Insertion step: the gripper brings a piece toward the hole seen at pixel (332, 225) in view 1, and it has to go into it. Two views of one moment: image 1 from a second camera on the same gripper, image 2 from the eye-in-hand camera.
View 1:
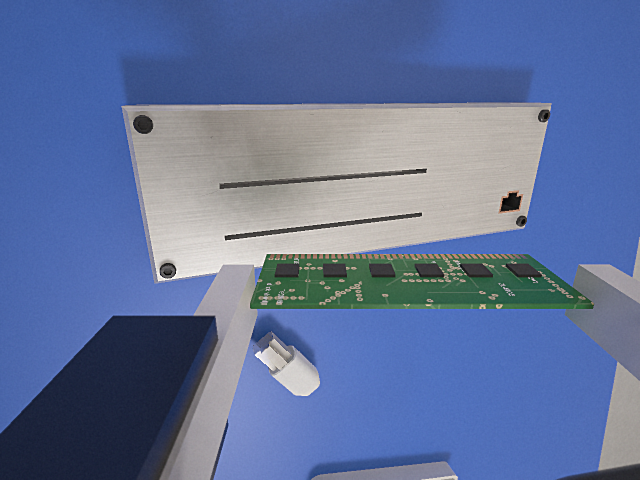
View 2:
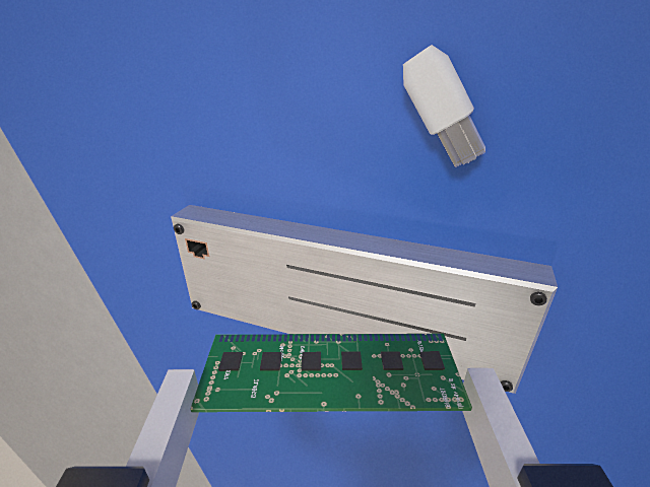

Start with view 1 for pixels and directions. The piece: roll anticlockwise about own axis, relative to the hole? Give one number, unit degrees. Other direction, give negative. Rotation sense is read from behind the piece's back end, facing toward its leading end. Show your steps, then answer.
Across its leading end, its midline runs from (273, 255) to (521, 255)
Matched to the hole, that would run from (273, 255) to (521, 255)
So it's rolled about 0°
=> 0
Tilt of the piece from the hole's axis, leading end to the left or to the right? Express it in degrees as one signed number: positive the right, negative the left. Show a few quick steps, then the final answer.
Leading end at (397, 255)
30 mm back along its center line: (420, 302)
If it were straight, that would be at (457, 299)
The difference has a component of 33.8 px to the left
At about 3.3 px/mm, that's 33.8 / 3.3 = 10.2 mm
Its back end leans asin(10.2 / 30) = 20° that way, so its leading end points to the right
=> 20
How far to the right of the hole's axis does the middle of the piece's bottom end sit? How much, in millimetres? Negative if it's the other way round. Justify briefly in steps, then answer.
Leading end at (397, 255), hole at (332, 225)
Gap along the axis ≈ 36.8 mm
Pushed straight in, it lands at (351, 222)
Its miss has a component of 19.0 px to the right
Scale that way ≈ 2.22 px/mm
Offset = 19.0 / 2.22 = 8.6 mm
=> 8.6
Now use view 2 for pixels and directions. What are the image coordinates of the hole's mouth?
(374, 284)
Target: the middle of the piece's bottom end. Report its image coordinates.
(329, 335)
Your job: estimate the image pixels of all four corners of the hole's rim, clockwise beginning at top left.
(289, 265), (471, 302), (470, 306), (290, 268)
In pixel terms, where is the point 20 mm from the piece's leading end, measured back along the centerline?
(330, 378)
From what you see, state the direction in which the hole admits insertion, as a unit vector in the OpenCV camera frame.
[0.34, -0.48, 0.81]
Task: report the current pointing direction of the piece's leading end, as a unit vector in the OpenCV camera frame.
[0.00, -0.52, 0.86]
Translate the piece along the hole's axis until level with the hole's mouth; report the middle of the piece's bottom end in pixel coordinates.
(355, 280)
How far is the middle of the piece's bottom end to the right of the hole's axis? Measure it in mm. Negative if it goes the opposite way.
-8.2
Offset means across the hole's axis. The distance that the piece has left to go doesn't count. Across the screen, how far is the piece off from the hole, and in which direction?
8.2 mm to the left
